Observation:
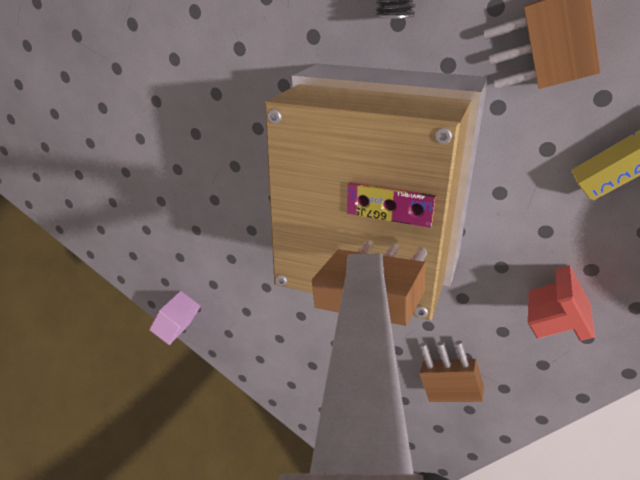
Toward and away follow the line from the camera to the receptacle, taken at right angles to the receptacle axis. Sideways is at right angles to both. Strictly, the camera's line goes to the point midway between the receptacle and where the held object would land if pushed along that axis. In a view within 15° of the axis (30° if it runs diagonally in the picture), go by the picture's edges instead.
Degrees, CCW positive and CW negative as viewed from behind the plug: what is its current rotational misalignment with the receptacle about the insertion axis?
6°
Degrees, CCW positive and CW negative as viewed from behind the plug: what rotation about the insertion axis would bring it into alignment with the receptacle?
-6°
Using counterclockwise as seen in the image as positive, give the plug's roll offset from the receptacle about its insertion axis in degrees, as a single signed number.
6
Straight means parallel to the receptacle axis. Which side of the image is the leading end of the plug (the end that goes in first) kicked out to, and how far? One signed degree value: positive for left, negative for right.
-4°
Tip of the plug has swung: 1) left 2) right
2
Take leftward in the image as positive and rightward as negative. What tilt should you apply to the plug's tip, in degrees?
4°
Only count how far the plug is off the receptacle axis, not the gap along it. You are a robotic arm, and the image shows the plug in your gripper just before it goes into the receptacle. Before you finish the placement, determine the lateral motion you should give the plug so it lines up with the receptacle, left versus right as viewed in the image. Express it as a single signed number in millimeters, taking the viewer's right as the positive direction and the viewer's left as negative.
-11.2 mm
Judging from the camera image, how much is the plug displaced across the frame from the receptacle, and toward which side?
11.2 mm toward the right
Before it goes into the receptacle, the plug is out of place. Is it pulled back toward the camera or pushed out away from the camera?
Pushed out
